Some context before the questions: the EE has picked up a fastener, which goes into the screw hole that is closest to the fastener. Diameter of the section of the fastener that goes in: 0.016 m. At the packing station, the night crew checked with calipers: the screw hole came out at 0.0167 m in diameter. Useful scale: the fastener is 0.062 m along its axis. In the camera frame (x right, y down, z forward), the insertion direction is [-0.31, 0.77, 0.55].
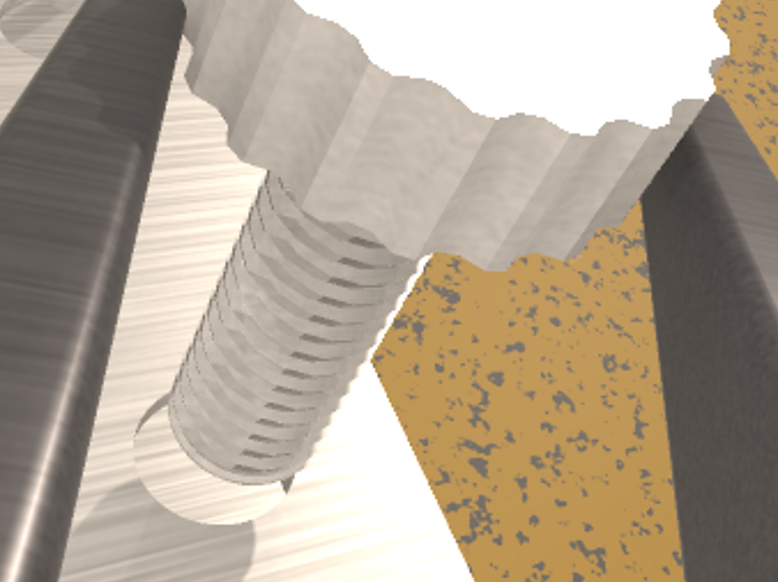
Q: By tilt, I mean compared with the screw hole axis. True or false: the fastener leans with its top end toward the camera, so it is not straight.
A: True
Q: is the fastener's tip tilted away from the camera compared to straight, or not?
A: yes
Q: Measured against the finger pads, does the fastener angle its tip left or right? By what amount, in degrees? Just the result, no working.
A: Left, 4.3 deg
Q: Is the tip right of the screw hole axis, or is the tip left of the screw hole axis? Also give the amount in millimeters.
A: Right, 1.5 mm
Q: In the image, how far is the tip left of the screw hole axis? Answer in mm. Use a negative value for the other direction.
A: -1.5
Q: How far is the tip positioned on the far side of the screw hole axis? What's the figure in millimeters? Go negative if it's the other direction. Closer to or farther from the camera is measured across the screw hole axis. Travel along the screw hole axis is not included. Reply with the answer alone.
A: -0.3
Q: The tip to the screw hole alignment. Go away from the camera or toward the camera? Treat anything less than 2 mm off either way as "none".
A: none
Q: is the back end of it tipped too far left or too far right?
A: right
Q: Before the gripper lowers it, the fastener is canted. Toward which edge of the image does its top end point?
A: Right
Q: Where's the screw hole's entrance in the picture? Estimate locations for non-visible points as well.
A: (217, 450)
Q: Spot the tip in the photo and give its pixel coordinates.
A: (244, 416)
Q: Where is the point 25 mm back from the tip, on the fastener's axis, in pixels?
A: (325, 258)
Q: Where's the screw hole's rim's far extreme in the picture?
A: (239, 387)
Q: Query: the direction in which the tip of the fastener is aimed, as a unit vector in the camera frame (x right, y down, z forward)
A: [-0.38, 0.72, 0.58]
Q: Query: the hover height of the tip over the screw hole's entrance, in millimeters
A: 6.8 mm
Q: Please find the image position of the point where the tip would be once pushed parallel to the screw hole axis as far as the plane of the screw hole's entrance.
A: (230, 456)
